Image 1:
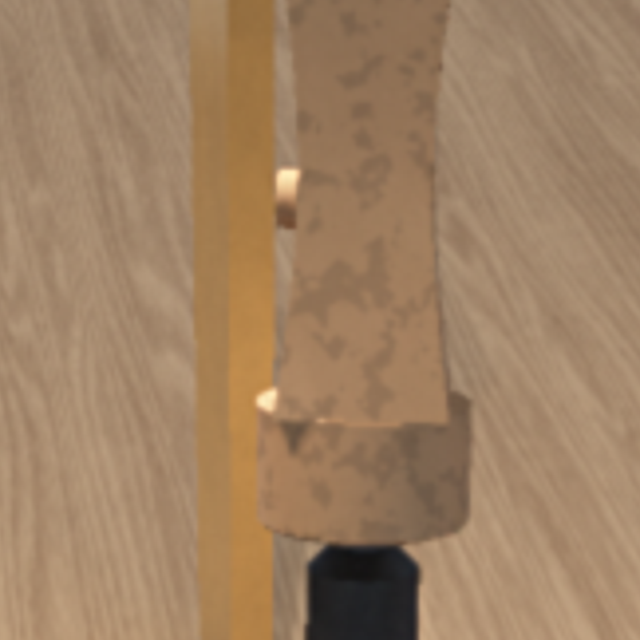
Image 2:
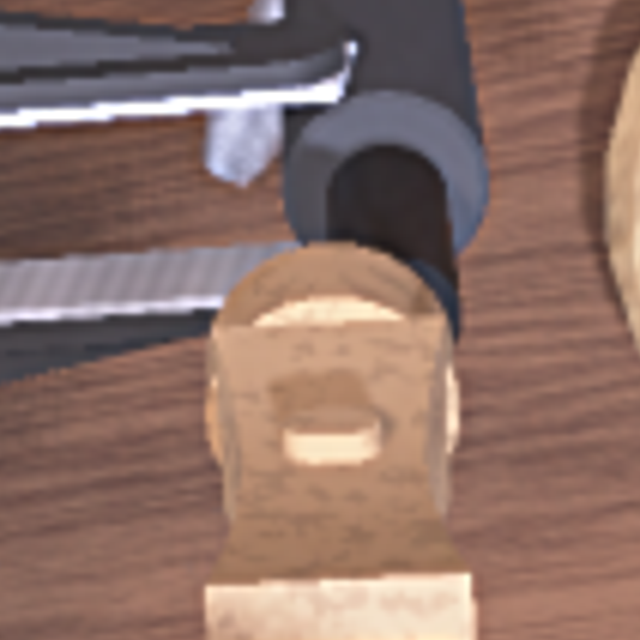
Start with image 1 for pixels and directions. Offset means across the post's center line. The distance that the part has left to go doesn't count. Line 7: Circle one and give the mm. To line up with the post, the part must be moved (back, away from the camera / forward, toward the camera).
Back, away from the camera, 4.4 mm

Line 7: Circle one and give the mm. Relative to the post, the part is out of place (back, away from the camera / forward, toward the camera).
Forward, toward the camera, 4.4 mm
